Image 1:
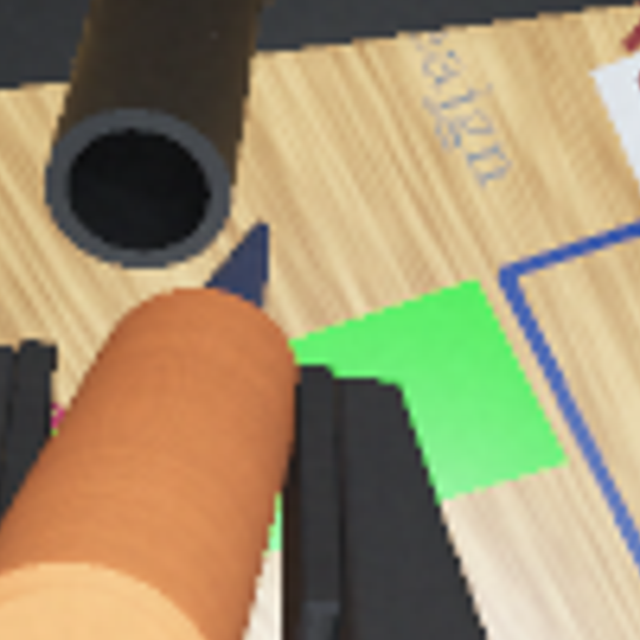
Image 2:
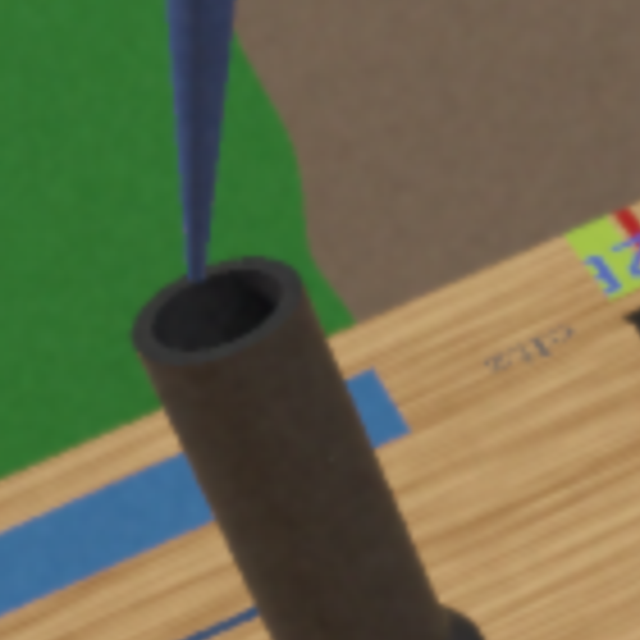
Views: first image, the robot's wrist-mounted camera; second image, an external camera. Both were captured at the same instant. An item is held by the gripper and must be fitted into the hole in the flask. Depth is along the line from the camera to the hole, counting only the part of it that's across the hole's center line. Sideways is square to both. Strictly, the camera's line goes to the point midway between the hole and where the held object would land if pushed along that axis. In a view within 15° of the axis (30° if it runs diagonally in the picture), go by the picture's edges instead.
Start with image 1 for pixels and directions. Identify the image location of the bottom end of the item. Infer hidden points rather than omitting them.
x=260, y=230
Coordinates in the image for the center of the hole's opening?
x=137, y=191
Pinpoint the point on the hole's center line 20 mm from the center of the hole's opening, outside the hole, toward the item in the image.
x=110, y=320
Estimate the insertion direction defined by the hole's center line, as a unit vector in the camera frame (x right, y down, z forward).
[0.09, -0.59, 0.81]
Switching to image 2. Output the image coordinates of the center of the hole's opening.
x=217, y=309
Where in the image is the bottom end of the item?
x=196, y=276
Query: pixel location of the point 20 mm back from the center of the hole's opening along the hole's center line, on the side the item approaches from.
x=145, y=147
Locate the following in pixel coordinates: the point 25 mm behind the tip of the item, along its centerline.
x=200, y=54
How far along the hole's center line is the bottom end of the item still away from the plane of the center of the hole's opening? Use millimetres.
12 mm
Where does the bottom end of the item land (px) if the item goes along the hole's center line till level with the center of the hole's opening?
x=240, y=375
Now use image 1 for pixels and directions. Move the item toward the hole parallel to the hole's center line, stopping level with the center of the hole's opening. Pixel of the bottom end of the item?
x=270, y=154
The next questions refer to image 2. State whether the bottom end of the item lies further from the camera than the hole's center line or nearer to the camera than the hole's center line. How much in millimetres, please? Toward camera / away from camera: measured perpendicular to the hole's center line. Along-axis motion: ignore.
Nearer, 13 mm
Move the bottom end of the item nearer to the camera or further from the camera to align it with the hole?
Further
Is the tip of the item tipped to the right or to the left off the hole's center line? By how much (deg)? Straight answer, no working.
Left, 19°
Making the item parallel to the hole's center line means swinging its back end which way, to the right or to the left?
Left
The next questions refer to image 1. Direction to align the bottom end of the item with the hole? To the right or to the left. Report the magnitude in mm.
Left, 11 mm
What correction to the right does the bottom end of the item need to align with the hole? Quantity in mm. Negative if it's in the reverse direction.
-11
